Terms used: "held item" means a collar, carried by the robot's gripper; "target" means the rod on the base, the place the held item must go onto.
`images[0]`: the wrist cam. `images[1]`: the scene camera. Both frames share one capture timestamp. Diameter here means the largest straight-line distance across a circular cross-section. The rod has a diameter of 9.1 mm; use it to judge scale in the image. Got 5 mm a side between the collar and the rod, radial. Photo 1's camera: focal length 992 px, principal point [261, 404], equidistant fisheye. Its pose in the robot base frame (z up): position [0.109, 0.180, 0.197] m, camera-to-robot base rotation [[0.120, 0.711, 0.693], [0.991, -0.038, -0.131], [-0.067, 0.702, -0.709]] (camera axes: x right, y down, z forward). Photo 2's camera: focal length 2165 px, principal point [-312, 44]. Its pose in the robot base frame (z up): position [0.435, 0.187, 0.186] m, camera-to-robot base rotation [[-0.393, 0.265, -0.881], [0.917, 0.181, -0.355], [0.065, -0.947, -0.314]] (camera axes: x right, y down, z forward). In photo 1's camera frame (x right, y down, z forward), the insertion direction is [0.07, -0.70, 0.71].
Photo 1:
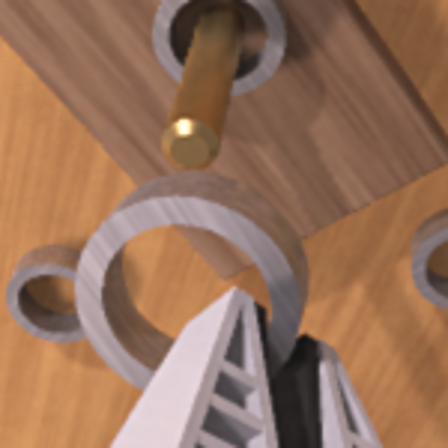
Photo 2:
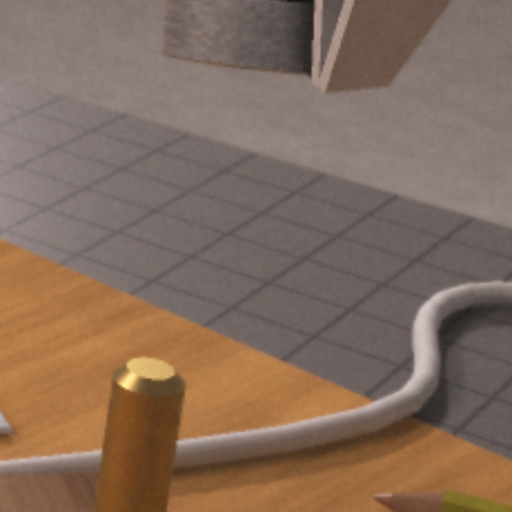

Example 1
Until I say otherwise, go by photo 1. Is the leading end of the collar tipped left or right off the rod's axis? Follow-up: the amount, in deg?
8 deg right

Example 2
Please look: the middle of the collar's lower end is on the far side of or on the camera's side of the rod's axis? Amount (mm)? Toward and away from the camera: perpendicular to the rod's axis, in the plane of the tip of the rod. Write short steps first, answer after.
Photo 1: leading end at [201, 274], rod at [189, 150]
Photo 2: leading end at [267, 64], rod at [150, 368]
Let g be the gap along the axis, d the offset away from photo 1's camera, and s the offset to the right in photo 1
s ≈ 5.1 mm
In photo 1 it looks 13.6 mm out along the axis: 0.52 g + 0.86 d - 0.03 s = 13.6
In photo 2 it looks 38.6 mm out along the axis: 0.9 g - 0.38 d - 0.2 s = 38.6
Solving: g = 40.4 mm, d = -8.5 mm
=> 8.5 mm to the camera's side

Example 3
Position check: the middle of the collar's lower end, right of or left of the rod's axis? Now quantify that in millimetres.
5.1 mm right

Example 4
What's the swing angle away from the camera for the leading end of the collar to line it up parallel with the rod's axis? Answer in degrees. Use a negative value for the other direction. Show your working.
Leading end at [201, 274]
10 mm back along its center line: [181, 312]
If it were straight, that would be at [191, 329]
The difference has a component of 13.0 px towards the camera
At about 7.03 px/mm, that's 13.0 / 7.03 = 1.8 mm
Its tail end leans asin(1.8 / 10) = 10° that way, so its leading end points away from the camera
=> -10
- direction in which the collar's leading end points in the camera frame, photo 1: [0.16, -0.53, 0.83]
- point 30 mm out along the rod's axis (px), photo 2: [183, 146]
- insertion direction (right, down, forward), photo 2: [-0.06, 0.95, 0.31]
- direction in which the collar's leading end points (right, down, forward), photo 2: [-0.08, 0.99, 0.08]
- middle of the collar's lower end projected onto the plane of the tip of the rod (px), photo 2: [219, 363]
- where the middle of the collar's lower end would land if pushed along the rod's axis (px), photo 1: [232, 111]

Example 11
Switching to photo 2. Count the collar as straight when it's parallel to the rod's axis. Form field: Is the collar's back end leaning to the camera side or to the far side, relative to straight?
The back end leans 13° to the far side.

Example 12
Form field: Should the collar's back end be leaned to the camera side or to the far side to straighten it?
The back end should be leaned 13° to the camera side.

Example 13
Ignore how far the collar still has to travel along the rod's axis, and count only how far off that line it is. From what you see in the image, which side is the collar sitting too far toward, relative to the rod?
The right
